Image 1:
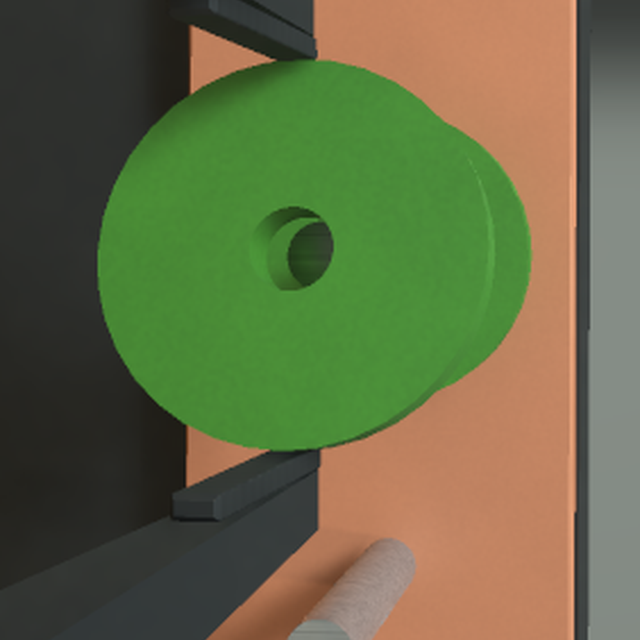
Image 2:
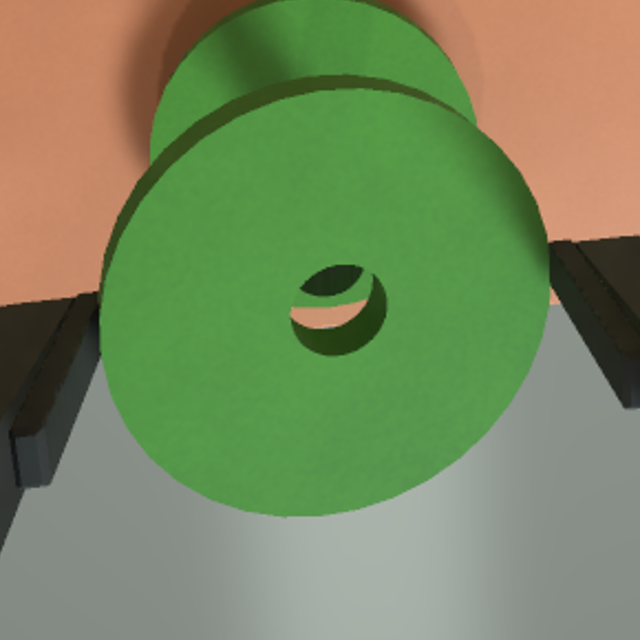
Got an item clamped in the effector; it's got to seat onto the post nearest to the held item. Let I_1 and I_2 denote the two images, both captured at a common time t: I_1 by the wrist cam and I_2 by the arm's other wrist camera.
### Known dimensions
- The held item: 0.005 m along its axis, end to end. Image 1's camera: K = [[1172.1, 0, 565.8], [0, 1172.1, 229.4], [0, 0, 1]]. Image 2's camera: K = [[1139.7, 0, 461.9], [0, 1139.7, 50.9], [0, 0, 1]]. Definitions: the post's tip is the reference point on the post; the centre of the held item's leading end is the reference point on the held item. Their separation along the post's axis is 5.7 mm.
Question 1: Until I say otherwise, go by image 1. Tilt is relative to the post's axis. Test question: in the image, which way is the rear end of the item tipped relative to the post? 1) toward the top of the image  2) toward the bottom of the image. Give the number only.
1

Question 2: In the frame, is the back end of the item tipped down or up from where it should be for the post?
up

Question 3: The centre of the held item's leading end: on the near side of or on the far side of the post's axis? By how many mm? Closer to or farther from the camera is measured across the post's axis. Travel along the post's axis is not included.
0.1 mm to the far side
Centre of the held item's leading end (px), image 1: (306, 257)
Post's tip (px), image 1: (321, 256)
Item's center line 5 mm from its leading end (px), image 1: (292, 249)
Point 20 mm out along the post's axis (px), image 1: (263, 258)
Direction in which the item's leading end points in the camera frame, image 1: [0.06, 0.19, 0.98]
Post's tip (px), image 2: (325, 259)
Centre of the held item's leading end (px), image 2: (326, 285)
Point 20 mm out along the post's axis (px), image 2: (333, 364)
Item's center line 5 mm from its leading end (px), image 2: (338, 308)
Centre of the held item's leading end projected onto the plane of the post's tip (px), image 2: (324, 259)
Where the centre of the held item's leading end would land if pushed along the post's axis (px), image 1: (321, 257)
